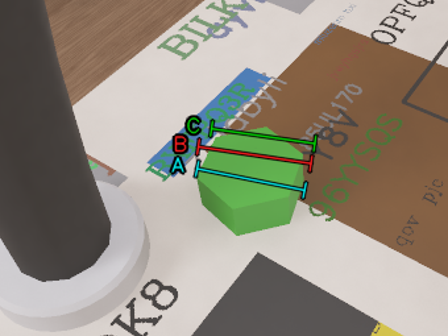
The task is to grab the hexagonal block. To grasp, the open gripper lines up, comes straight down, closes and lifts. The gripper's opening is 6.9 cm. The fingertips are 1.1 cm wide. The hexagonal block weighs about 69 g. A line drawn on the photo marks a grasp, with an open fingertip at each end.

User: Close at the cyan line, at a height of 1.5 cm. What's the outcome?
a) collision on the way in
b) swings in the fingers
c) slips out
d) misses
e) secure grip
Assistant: e
